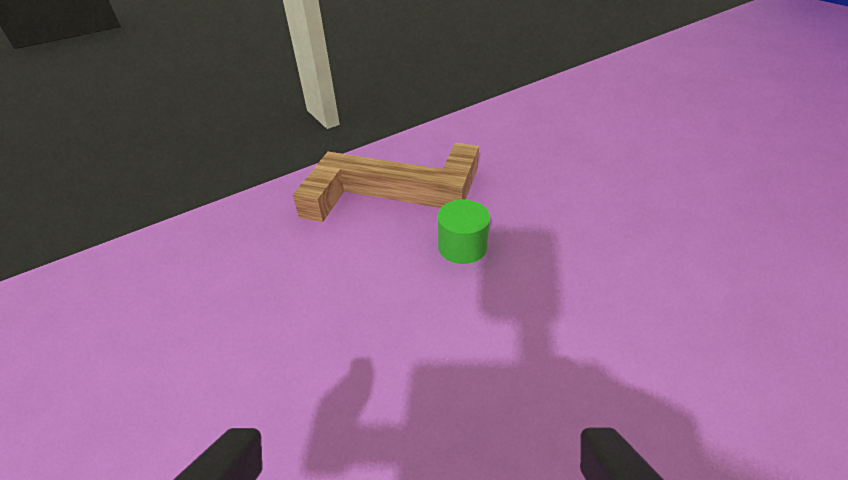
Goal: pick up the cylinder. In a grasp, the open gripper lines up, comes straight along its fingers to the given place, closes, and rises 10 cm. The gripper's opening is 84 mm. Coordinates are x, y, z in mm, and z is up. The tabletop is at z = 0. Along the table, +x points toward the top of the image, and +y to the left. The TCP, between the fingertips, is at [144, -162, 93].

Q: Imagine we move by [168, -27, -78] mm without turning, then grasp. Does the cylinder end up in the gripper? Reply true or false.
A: true

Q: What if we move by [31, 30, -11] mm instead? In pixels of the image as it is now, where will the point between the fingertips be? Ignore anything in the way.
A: [331, 368]

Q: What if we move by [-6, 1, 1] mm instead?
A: [415, 473]
